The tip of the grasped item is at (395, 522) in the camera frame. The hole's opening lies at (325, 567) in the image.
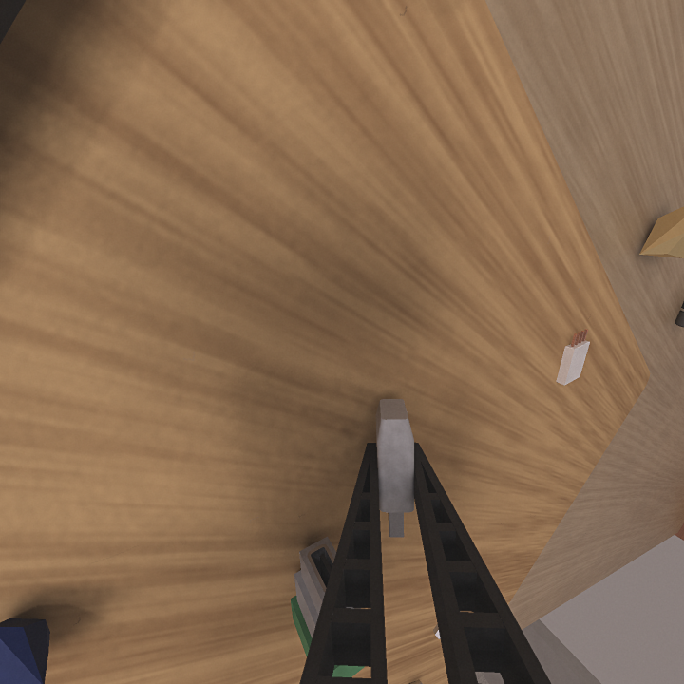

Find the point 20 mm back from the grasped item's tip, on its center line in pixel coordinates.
(394, 470)
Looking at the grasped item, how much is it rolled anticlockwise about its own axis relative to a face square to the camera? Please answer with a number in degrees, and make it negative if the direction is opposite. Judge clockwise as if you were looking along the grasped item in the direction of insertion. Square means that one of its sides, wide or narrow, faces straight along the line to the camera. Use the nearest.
4
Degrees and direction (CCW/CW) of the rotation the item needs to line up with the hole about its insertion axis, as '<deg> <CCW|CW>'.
34 CCW
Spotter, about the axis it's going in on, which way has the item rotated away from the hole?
Clockwise
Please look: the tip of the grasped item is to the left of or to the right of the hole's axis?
Right
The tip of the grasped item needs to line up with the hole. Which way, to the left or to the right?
Left
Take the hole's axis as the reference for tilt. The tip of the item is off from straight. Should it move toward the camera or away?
away
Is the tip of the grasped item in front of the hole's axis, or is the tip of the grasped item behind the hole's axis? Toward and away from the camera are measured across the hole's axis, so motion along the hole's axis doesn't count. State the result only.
Behind
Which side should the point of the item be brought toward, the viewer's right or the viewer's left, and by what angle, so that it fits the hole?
The viewer's left, 3°
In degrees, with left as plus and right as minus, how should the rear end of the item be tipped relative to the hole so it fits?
-3°
